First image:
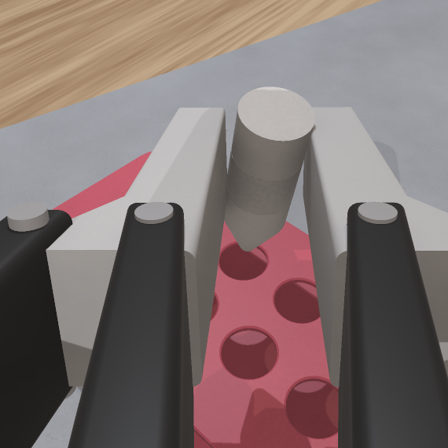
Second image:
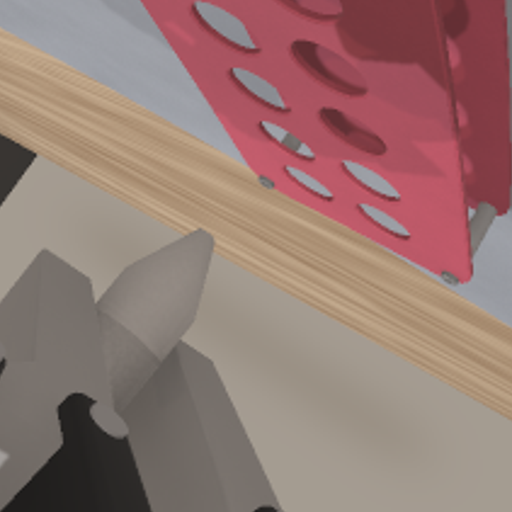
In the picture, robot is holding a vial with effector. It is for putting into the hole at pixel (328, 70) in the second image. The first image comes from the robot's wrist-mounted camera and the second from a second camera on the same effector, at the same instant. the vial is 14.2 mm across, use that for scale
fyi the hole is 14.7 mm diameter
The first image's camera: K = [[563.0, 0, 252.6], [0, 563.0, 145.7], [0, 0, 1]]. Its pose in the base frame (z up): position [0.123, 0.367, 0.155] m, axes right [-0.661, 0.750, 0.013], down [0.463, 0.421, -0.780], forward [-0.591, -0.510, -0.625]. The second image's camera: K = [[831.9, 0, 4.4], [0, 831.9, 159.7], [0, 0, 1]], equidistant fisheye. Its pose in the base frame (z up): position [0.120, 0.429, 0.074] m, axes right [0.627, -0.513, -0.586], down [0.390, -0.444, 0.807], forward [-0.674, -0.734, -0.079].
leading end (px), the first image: (247, 245)
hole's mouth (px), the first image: (249, 351)
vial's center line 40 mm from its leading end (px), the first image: (273, 124)
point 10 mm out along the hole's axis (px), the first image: (249, 329)
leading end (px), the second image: (206, 235)
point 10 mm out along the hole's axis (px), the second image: (297, 119)
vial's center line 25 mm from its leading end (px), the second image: (111, 353)
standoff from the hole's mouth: 33 mm
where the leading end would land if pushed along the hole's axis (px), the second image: (309, 77)
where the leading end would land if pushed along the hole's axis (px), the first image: (246, 326)

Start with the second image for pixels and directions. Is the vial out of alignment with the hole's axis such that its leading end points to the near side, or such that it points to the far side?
far side

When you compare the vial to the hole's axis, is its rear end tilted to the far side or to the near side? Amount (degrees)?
near side, 10 degrees

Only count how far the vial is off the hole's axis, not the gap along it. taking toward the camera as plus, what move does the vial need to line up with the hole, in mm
+7 mm

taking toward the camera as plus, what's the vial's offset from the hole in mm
-7 mm

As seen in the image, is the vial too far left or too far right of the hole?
Too far left

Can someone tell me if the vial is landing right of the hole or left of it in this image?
It's landing left of it.

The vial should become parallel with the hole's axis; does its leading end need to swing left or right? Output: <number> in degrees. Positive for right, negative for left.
-4

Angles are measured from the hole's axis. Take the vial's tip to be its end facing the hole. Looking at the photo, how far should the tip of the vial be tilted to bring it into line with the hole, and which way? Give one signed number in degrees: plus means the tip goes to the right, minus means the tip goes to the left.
-4°

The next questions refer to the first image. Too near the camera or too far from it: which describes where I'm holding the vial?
Too far from it.
